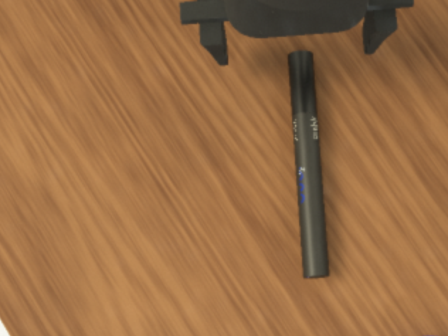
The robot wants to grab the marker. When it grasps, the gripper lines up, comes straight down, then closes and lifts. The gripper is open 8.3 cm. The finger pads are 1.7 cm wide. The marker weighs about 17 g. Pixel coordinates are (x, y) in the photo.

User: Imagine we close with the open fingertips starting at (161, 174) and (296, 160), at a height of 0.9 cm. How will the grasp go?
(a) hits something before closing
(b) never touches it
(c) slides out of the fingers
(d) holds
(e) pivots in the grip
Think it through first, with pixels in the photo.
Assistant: Way in: a finger hits the marker at (304, 167).
Answer: a
